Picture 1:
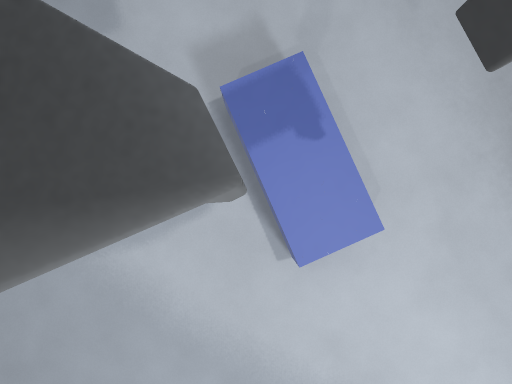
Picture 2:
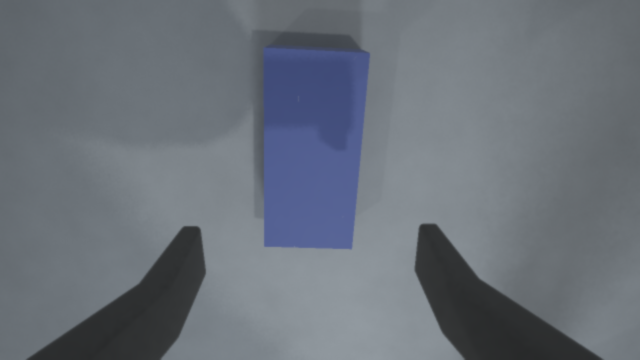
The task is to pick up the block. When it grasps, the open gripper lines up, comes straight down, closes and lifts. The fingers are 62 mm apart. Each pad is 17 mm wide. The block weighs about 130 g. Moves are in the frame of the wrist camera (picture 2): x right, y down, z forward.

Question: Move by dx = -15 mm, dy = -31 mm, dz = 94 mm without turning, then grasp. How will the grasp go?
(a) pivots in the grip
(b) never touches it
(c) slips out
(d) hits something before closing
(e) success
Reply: d
